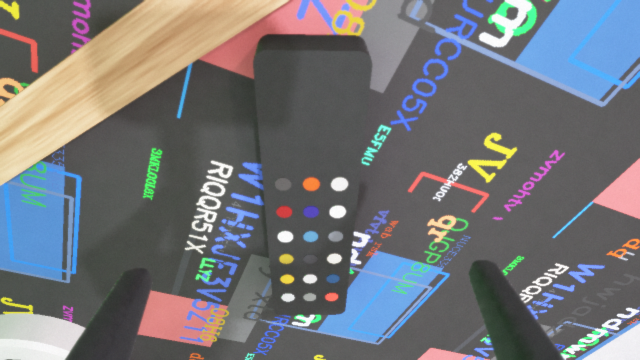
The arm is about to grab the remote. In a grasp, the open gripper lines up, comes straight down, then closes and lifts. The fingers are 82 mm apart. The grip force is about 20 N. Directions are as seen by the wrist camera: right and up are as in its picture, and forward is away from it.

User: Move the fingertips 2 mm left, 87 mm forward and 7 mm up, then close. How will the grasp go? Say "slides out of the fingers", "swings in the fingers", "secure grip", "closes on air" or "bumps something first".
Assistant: secure grip

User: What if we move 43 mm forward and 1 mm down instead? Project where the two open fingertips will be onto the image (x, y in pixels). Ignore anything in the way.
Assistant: [201, 248] and [426, 243]

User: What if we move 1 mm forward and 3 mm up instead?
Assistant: [151, 263] and [469, 256]

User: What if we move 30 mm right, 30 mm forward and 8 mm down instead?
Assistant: [279, 277] and [525, 271]

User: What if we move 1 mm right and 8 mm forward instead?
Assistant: [167, 267] and [464, 260]

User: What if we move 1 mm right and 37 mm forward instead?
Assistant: [197, 250] and [431, 244]
